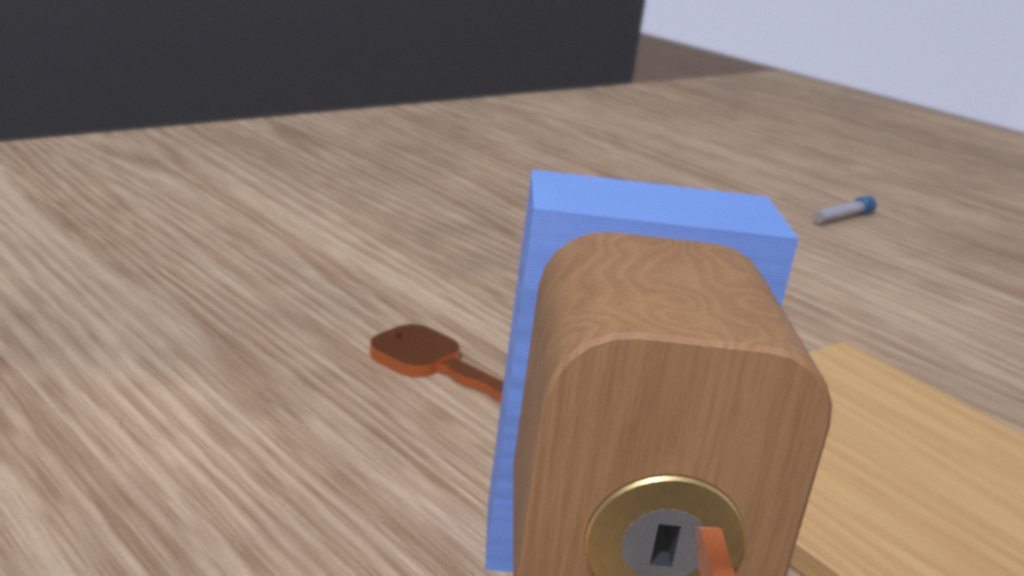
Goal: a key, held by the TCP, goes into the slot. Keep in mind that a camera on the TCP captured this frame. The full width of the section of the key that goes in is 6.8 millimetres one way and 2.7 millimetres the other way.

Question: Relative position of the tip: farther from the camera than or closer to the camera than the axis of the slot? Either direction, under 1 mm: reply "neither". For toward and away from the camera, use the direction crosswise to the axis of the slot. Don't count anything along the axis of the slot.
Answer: Closer
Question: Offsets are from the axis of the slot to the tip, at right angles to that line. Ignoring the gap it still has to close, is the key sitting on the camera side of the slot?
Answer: Yes
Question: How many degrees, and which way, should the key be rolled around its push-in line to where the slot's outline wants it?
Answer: 7° clockwise.
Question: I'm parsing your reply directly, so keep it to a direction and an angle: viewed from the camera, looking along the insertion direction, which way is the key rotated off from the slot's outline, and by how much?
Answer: counterclockwise 7°
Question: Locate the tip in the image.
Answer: (706, 533)
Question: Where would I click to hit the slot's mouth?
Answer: (665, 545)
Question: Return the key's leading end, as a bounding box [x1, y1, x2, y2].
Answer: [695, 526, 716, 539]
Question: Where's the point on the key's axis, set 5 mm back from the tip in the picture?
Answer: (713, 556)
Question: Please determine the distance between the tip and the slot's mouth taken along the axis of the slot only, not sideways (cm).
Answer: 0.8
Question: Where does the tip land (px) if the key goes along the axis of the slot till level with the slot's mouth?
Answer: (696, 497)
